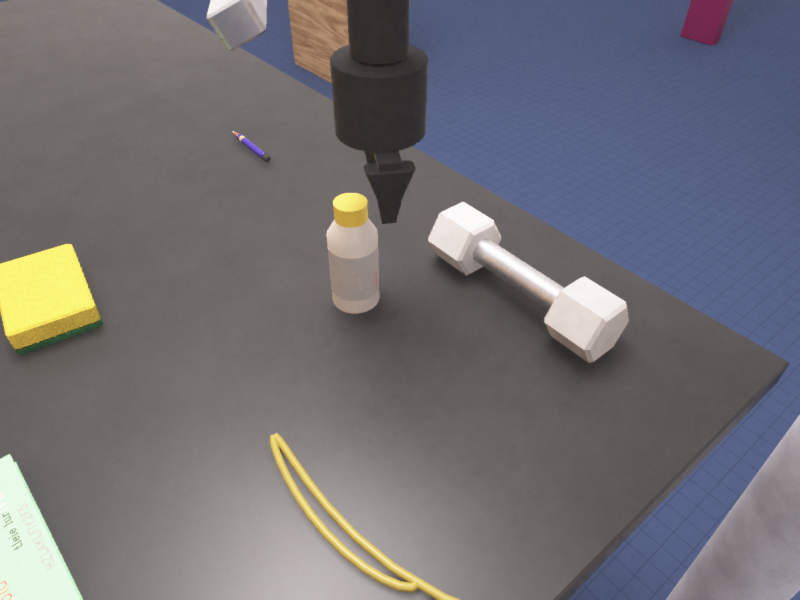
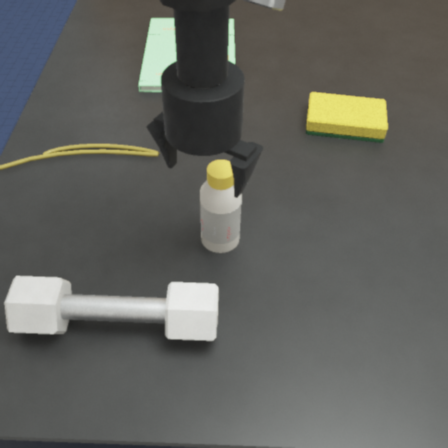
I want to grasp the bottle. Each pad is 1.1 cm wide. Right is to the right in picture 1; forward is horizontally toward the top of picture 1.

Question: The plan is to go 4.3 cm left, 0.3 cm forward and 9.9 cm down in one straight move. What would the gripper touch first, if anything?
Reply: The bottle
